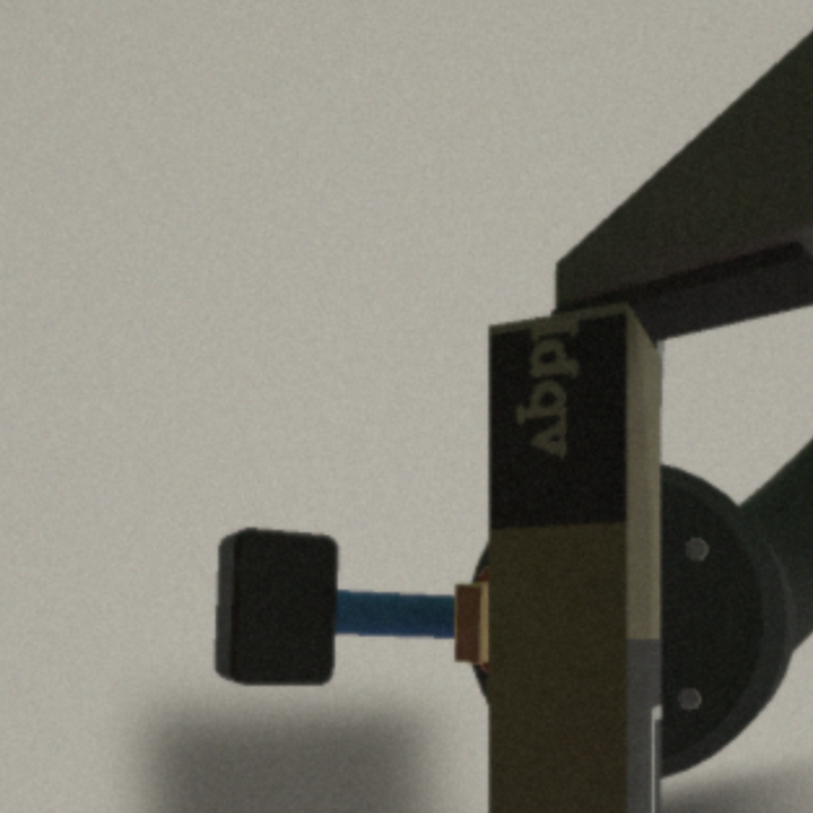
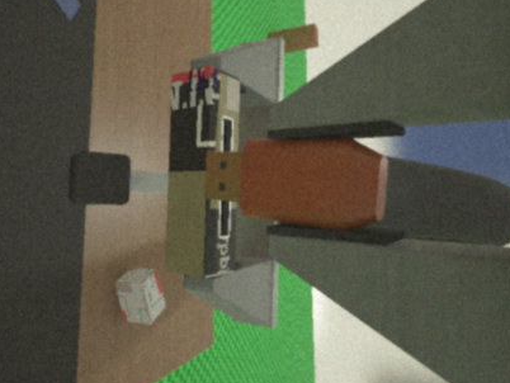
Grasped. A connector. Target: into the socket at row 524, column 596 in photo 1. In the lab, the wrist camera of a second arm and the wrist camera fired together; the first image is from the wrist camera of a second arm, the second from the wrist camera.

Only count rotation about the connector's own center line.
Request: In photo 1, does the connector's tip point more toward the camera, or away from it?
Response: toward
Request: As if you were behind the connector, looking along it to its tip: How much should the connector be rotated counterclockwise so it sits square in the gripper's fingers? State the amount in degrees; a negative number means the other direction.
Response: 0.0
